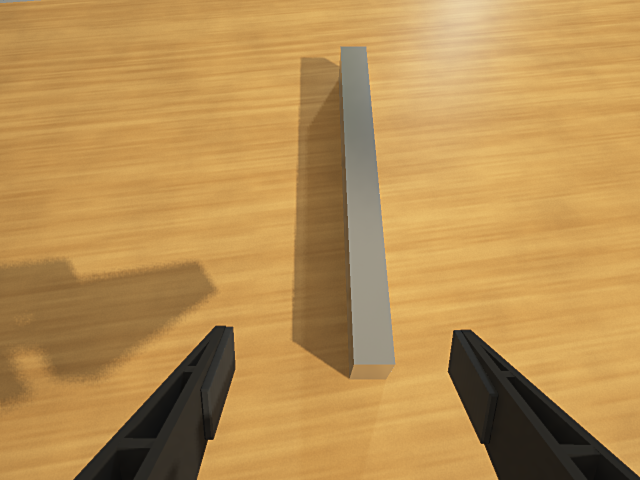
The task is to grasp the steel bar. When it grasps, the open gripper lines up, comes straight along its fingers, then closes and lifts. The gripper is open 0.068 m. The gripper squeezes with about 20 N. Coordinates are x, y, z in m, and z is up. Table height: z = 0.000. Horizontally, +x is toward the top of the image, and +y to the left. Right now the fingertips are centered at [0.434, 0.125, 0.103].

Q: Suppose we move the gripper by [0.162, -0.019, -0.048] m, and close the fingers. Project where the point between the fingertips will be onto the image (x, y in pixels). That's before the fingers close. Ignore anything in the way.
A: [362, 109]

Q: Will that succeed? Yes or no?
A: No
